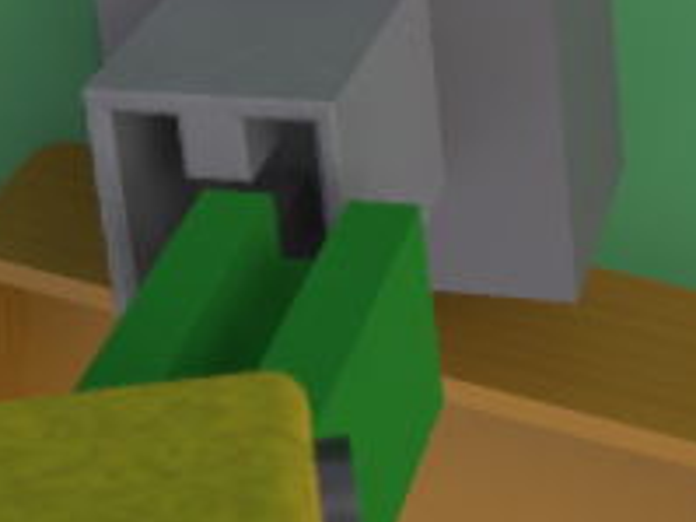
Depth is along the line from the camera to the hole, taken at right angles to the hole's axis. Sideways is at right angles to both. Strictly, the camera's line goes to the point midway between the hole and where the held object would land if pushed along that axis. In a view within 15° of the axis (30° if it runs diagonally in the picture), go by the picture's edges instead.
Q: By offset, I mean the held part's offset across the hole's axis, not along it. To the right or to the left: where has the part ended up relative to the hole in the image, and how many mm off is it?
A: To the right, 9.4 mm
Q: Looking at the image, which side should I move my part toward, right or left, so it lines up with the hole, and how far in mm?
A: Left, 9.4 mm
